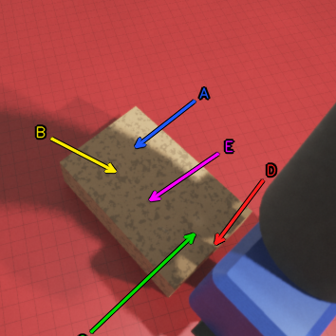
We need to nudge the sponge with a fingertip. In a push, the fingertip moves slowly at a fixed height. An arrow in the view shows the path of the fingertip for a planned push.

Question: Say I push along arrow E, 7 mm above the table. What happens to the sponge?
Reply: It slides along with almost no turn.

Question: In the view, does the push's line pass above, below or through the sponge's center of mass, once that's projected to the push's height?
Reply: Through it

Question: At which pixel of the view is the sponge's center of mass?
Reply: [150, 194]

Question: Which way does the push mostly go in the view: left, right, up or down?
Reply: left

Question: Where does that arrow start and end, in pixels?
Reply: From [217, 153] to [150, 199]
